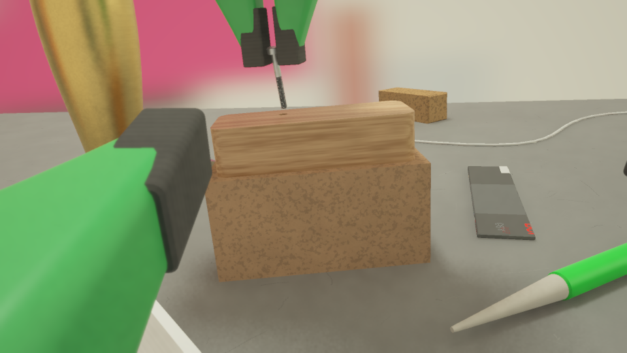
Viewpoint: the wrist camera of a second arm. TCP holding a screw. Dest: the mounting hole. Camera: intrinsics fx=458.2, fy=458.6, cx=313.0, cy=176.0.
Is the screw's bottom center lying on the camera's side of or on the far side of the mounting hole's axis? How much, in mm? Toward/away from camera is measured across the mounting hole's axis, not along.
Can't tell exactly from this view: probably between 3.0 mm to the camera's side and 8.0 mm to the far side. I'd look again from closer, or from another side.

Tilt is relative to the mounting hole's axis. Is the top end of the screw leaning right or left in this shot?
Left.

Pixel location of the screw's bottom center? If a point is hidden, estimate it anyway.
(284, 108)

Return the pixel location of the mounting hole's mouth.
(283, 114)

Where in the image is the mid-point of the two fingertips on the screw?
(275, 64)

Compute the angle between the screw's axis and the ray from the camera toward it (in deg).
73

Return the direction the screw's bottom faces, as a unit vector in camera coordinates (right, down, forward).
[0.15, 0.89, 0.43]

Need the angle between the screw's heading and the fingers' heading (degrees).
8

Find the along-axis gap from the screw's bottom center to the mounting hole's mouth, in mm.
2.7

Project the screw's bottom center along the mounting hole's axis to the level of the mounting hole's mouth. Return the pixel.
(284, 114)

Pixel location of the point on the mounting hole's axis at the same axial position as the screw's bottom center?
(282, 108)

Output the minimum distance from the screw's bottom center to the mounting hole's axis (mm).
0.9
